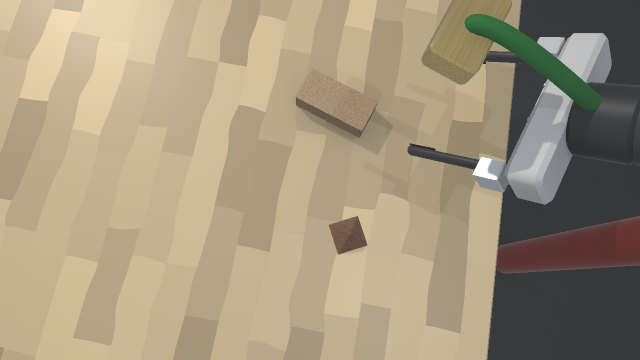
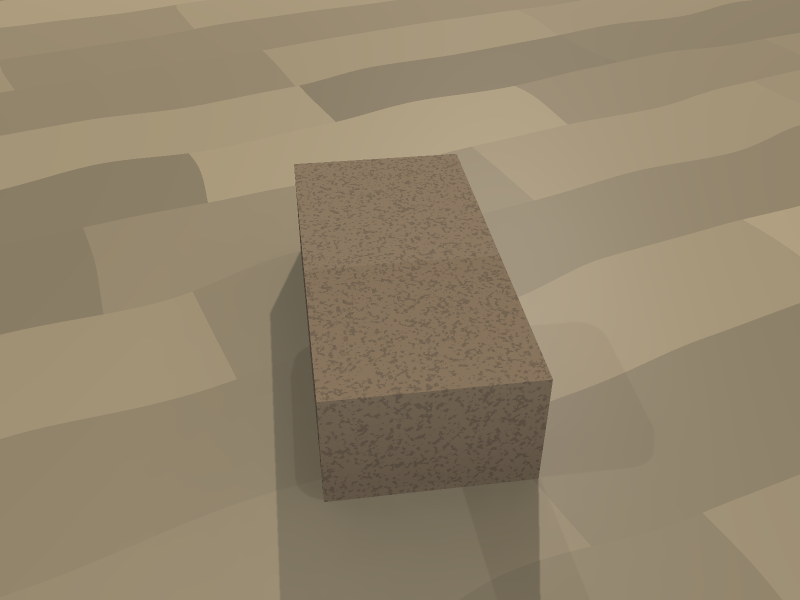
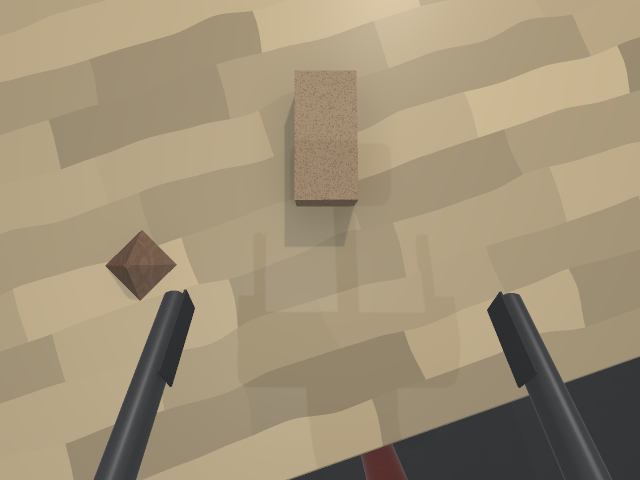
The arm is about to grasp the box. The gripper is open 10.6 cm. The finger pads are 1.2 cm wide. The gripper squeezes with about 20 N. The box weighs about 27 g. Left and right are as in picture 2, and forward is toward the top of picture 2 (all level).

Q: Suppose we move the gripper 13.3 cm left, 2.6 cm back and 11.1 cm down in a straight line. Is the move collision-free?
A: Yes.
